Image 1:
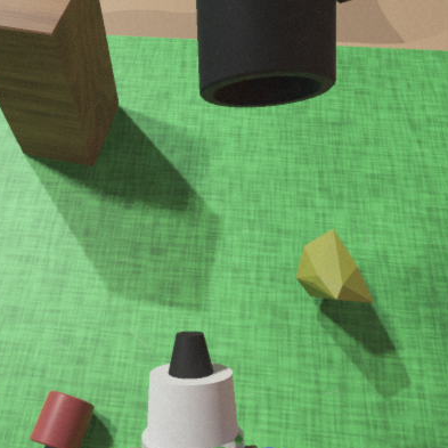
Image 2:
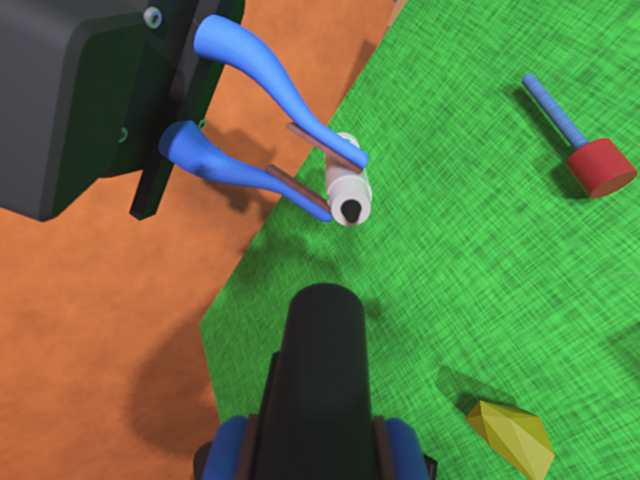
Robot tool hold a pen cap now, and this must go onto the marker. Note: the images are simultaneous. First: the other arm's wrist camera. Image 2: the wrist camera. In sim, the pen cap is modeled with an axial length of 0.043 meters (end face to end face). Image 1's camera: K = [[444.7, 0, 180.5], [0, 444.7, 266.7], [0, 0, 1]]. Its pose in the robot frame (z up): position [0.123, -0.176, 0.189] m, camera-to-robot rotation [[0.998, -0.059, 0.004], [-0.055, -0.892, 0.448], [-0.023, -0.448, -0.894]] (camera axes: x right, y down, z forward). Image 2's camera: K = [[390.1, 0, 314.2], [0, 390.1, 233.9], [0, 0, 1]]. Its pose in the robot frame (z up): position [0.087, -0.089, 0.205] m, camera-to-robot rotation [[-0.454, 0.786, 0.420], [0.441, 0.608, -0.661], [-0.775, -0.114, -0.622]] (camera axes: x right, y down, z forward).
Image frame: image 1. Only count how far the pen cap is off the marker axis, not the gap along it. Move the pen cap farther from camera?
Yes
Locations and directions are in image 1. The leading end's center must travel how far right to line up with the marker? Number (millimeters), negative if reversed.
-10
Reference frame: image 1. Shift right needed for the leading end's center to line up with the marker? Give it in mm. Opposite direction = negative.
-10
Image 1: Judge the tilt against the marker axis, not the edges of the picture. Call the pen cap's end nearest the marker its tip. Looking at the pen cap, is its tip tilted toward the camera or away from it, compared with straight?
away
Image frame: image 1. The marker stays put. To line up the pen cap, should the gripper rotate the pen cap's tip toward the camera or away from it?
Rotate the tip 4° toward the camera.
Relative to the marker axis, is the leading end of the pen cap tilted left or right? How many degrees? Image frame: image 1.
0 deg
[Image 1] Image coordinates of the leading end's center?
[265, 92]
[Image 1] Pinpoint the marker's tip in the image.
[189, 333]
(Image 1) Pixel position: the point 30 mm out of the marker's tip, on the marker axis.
[183, 104]
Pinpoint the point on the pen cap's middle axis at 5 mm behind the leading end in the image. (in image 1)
[265, 49]
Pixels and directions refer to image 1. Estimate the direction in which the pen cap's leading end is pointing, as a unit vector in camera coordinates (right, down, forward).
[0.04, 0.99, 0.12]
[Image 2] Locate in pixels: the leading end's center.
[326, 313]
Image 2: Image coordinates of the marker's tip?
[352, 217]
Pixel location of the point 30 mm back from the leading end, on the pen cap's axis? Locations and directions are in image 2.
[317, 444]
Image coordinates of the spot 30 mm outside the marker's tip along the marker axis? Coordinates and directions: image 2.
[362, 284]
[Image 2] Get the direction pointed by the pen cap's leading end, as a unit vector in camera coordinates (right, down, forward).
[0.07, -0.46, 0.89]
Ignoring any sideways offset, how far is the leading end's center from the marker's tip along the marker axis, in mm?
30 mm
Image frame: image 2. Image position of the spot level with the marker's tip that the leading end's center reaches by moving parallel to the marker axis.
[324, 241]
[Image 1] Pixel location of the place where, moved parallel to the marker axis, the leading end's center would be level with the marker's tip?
[270, 336]
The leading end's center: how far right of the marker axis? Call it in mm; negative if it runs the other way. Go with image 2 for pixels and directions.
-8
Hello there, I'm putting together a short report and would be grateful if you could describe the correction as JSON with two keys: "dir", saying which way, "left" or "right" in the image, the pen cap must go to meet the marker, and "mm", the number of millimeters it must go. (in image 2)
{"dir": "right", "mm": 8}
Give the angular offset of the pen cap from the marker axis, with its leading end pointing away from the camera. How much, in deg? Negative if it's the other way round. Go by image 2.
3
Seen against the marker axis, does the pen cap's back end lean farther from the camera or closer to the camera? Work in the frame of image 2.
Closer
